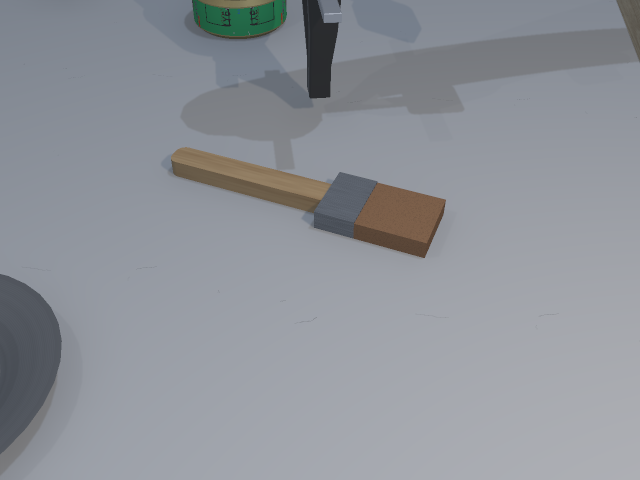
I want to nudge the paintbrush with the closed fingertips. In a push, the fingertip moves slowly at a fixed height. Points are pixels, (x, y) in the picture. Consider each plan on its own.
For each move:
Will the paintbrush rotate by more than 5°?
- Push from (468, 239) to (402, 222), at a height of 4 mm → No.
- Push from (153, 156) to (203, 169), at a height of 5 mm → No.
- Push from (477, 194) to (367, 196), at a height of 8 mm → Yes.
